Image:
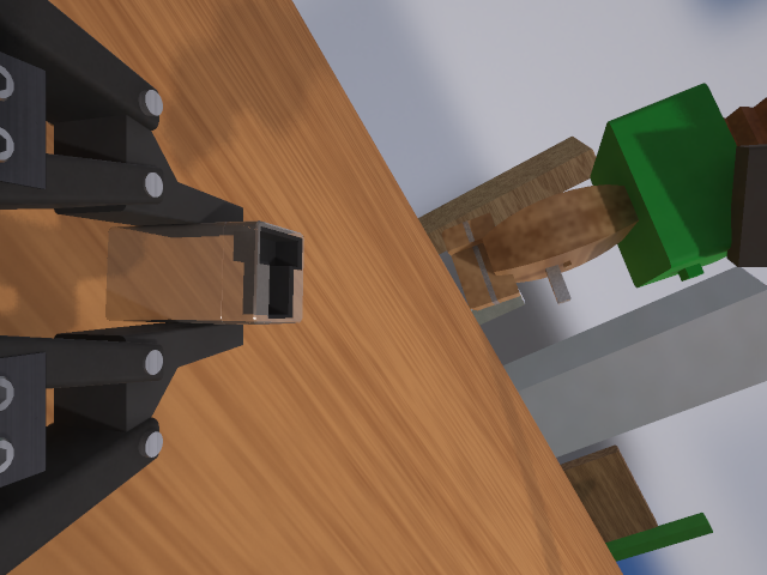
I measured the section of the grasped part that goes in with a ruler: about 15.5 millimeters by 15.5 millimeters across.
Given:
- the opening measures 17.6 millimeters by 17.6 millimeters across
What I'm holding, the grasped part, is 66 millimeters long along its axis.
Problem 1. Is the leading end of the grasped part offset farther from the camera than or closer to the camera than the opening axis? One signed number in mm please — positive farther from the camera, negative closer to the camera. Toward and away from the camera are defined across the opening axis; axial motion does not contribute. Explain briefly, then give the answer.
Tip at (459, 274), opening at (282, 275)
Gap along the axis ≈ 39.6 mm
Pushed straight in, it lands at (283, 275)
Its miss has a component of 0.9 px farther from the camera
Scale that way ≈ 2.2 px/mm
Offset = 0.9 / 2.2 = 0.4 mm
Final answer: 0.4
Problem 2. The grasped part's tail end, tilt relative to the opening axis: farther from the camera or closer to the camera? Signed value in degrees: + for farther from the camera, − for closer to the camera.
5
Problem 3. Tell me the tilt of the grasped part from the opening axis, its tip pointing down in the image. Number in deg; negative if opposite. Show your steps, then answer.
Tip at (459, 274)
30 mm back along its center line: (609, 219)
If it were straight, that would be at (621, 273)
The difference has a component of 54.4 px up in the image
At about 5.38 px/mm, that's 54.4 / 5.38 = 10.1 mm
Its tail end leans asin(10.1 / 30) = 20° that way, so its tip points down in the image
Final answer: 20
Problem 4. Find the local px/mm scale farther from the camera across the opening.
2.2
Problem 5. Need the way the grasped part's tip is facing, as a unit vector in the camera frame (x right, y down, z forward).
[-0.91, 0.34, 0.22]
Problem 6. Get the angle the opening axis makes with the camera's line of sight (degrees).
61 deg
